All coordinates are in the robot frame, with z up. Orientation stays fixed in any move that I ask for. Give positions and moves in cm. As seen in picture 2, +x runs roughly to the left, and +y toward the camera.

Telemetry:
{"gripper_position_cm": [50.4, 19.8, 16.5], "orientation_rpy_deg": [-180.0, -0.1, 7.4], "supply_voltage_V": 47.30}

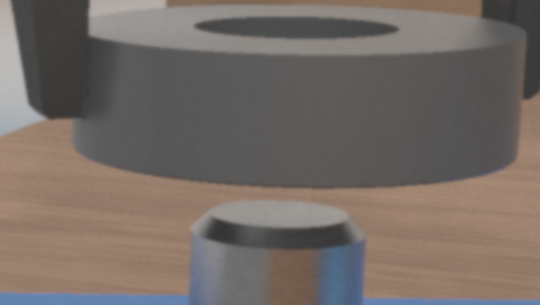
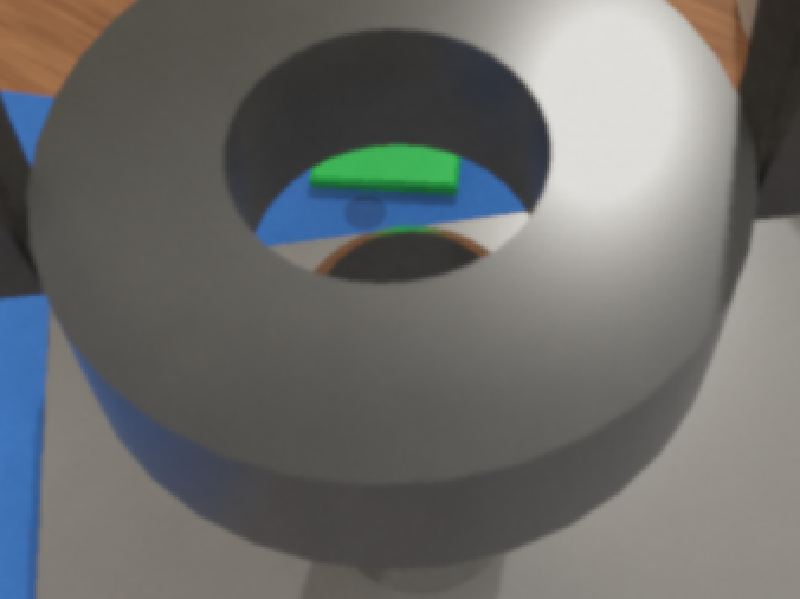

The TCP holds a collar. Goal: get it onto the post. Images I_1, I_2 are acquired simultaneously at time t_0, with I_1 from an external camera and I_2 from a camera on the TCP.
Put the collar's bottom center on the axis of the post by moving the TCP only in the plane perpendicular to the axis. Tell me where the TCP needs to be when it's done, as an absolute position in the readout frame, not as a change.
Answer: [50.3, 19.8, 16.5]
